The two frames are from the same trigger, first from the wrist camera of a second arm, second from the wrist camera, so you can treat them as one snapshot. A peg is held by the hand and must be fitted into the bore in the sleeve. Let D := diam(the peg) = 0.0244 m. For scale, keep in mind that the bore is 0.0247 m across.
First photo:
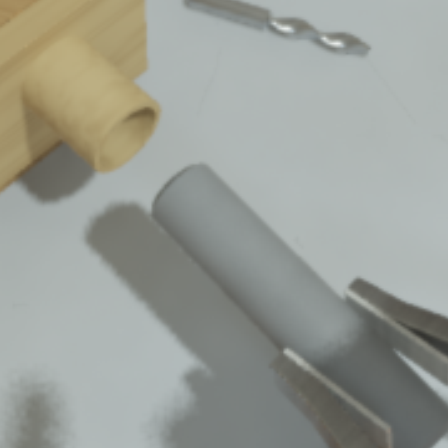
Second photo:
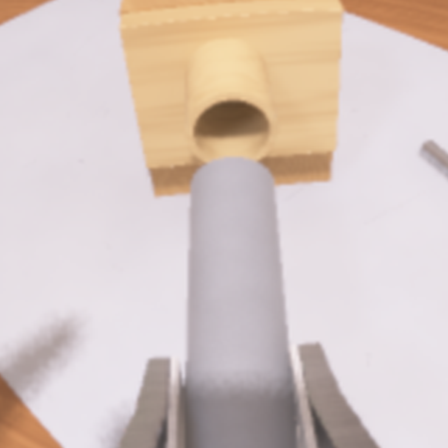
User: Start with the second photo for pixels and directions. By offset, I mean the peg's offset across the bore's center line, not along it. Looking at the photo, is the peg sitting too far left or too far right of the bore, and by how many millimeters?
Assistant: Too far left, 1 mm

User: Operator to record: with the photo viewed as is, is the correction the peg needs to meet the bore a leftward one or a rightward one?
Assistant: Rightward

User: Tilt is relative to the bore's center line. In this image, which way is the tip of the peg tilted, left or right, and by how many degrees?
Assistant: Right, 2.6 degrees

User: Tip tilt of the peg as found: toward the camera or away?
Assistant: As found, the tip is tilted 2.9° toward the camera.

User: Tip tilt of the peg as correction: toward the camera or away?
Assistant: As correction, the tip should be tilted 2.9° away from the camera.

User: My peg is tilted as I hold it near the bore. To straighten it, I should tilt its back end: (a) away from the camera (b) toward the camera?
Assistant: b
